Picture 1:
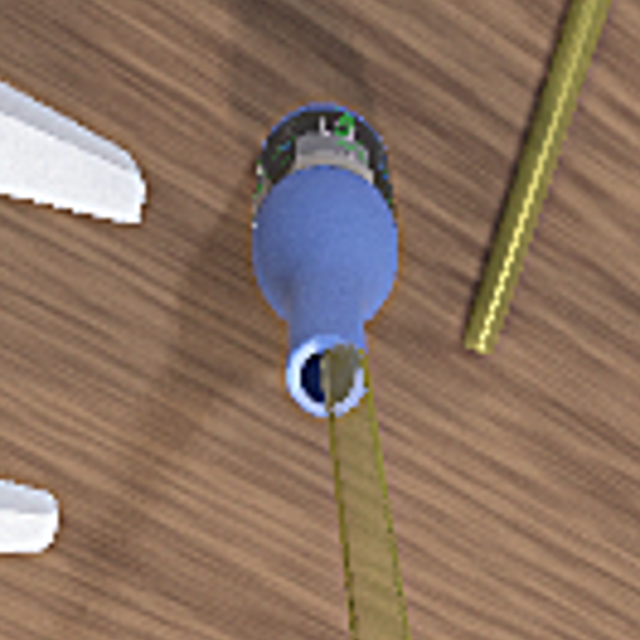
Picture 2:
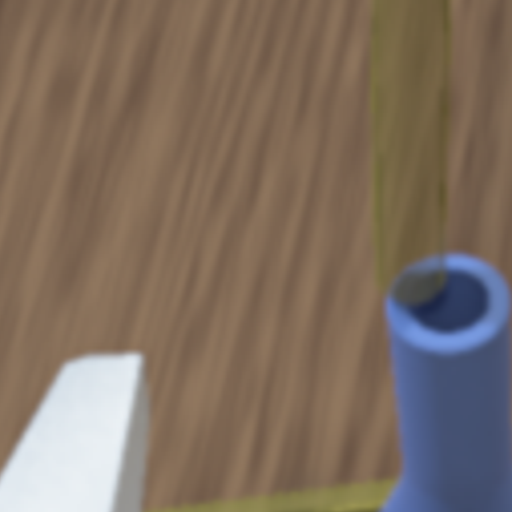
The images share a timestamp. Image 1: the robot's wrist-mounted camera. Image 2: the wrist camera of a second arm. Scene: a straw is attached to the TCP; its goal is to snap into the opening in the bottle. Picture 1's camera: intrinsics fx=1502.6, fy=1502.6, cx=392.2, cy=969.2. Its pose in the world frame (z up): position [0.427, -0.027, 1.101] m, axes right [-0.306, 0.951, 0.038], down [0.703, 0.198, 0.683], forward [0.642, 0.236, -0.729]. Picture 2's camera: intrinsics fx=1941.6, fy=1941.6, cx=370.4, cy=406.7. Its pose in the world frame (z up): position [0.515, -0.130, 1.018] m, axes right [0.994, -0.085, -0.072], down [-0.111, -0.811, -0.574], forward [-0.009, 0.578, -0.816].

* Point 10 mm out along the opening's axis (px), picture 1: x=327, y=402
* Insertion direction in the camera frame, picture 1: [-0.04, -0.68, 0.73]
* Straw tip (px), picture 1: x=344, y=364

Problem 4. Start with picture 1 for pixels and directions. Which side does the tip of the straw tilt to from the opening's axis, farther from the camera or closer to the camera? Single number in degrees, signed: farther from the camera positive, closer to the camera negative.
-5

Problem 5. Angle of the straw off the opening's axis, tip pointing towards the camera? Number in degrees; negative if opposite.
5
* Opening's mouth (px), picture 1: x=327, y=378
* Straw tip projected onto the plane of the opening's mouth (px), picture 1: x=344, y=358
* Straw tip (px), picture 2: x=409, y=277
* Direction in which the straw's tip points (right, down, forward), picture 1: [-0.08, -0.74, 0.67]
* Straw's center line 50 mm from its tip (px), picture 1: x=366, y=529
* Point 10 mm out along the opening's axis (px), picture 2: x=444, y=242
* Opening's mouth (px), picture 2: x=448, y=300

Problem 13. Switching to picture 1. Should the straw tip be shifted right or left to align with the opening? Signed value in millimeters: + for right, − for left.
-3

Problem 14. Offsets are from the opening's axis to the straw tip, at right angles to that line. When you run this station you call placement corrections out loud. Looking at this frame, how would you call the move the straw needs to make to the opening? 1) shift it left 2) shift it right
1

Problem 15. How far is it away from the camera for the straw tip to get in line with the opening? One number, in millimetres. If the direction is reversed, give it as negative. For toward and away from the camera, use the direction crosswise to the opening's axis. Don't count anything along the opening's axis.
3
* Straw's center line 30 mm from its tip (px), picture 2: x=410, y=66
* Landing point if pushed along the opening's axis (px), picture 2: x=410, y=292

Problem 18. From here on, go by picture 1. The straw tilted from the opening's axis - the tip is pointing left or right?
Left

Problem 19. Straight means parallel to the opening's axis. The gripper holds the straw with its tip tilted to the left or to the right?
The tip is tilted to the left.
